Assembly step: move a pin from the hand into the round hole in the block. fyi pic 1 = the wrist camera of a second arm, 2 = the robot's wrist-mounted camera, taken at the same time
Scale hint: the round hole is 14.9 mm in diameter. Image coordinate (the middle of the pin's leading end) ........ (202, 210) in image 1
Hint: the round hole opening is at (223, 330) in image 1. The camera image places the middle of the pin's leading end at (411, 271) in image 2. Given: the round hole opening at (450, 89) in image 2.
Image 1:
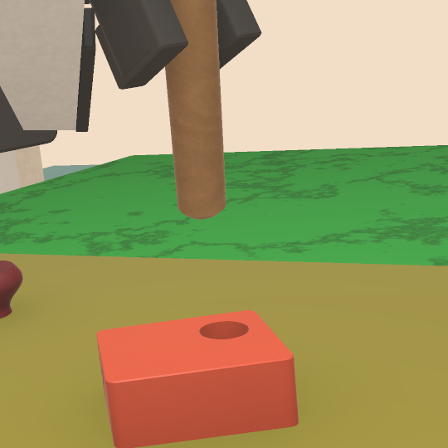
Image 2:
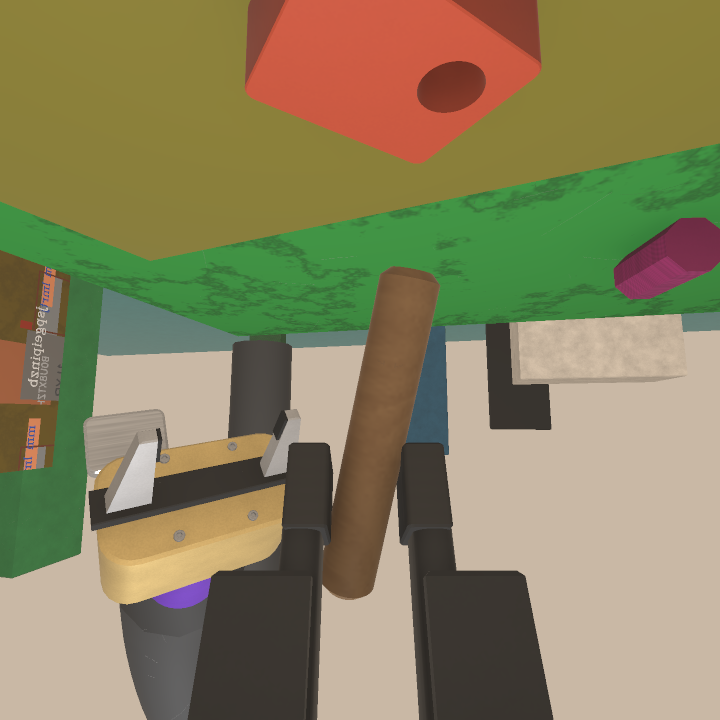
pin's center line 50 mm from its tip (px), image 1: (189, 37)
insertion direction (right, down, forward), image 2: [0.00, -0.99, 0.14]
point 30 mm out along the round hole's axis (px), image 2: (455, 217)
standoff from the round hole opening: 40.1 mm
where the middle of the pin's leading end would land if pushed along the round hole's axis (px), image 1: (215, 342)
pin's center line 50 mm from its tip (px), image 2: (366, 484)
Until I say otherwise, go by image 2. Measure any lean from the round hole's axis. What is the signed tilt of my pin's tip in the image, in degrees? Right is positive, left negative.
14°
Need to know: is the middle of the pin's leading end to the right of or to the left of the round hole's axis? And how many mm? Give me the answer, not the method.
left, 9.5 mm
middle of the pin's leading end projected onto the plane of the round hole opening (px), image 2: (408, 105)
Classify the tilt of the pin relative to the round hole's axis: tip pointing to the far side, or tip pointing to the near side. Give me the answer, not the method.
near side
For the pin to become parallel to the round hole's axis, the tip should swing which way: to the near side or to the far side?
far side
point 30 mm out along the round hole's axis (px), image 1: (214, 235)
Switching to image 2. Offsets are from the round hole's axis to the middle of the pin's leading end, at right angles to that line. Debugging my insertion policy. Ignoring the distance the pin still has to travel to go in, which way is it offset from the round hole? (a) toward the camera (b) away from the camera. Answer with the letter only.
b
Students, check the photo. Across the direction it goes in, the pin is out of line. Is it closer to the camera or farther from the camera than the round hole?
Farther
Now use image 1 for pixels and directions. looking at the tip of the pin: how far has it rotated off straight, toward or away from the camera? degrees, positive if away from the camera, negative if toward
+18°
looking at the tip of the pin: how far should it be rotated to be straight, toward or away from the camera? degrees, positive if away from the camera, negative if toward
-18°
